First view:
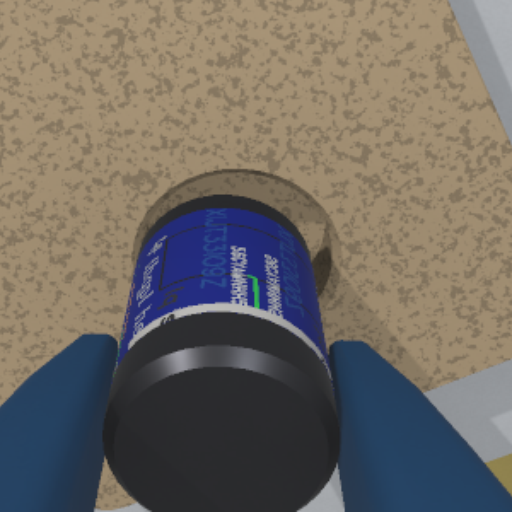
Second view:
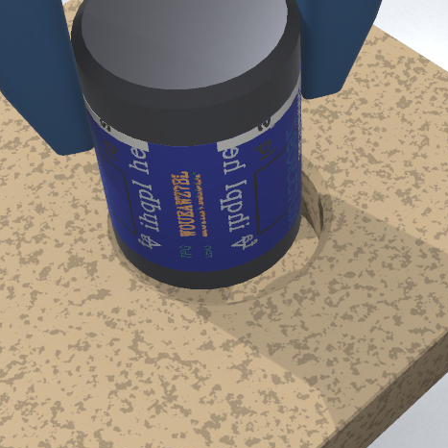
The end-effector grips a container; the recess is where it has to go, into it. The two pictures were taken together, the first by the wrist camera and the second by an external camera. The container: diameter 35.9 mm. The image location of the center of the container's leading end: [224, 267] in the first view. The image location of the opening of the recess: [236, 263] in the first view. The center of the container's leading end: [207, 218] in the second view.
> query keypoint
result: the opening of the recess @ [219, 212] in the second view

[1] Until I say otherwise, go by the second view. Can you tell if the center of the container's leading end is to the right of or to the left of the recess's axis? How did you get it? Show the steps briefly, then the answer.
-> Leading end at [207, 218], recess at [219, 212]
Gap along the axis ≈ 0.2 mm
Pushed straight in, it lands at [207, 219]
Its miss has a component of 12.4 px left
Scale that way ≈ 5.24 px/mm
Offset = 12.4 / 5.24 = 2.4 mm
So: left
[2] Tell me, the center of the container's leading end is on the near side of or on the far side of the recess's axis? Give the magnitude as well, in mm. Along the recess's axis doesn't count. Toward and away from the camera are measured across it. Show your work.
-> The second view: leading end at [207, 218], recess at [219, 212]
The first view: leading end at [224, 267], recess at [236, 263]
Let g be the gap along the axis, d the offset away from the second view's camera, and s the offset to the right in the second view
s ≈ -2.4 mm
In the second view it looks -1.0 mm out along the axis: 0.63 g + 0.77 d + 0.01 s = -1.0
In the first view it looks 0.8 mm out along the axis: 0.54 g - 0.83 d + 0.16 s = 0.8
Solving: g = 0.1 mm, d = -1.4 mm
So: near side, 1.4 mm
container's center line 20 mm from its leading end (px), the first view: [223, 327]
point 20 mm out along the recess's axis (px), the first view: [237, 323]
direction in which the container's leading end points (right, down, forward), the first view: [0.03, -0.36, 0.93]
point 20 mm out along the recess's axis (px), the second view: [212, 140]
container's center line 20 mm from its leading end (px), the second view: [199, 147]
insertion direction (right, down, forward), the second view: [0.05, 0.57, 0.82]
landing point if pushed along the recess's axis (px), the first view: [224, 266]
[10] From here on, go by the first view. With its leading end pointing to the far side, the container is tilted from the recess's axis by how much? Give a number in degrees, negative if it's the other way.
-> 0
